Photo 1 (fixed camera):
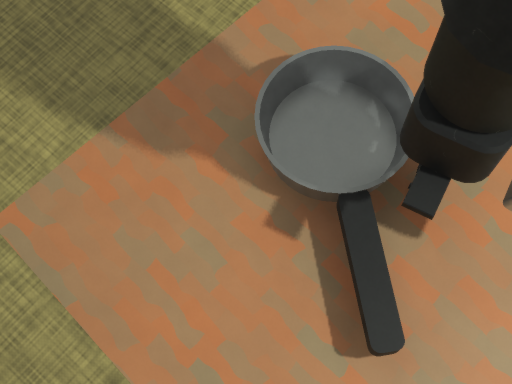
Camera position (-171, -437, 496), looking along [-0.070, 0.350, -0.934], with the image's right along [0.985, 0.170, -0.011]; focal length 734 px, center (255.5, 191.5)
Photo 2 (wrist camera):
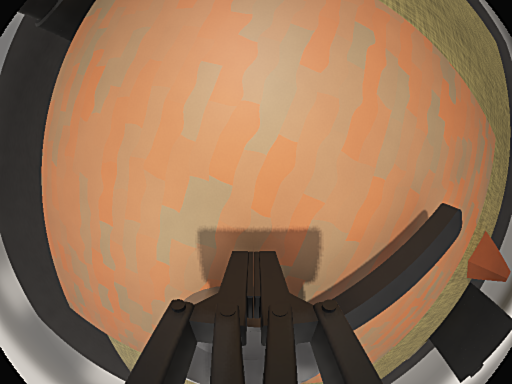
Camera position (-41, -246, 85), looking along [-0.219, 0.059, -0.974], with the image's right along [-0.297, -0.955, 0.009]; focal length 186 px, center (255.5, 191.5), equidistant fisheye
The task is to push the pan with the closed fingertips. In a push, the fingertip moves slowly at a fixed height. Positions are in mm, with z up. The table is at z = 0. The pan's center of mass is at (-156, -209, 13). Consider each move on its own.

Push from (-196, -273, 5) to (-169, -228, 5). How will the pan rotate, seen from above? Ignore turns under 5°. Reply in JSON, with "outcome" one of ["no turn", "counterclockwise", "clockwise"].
{"outcome": "no turn"}

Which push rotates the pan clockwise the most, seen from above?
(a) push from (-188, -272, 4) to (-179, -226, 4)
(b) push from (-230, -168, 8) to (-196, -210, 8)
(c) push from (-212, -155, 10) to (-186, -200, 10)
(a)

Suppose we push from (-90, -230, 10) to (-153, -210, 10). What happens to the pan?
It slides along with almost no turn.

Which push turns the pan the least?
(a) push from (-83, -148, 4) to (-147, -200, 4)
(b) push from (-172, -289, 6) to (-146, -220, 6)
(a)
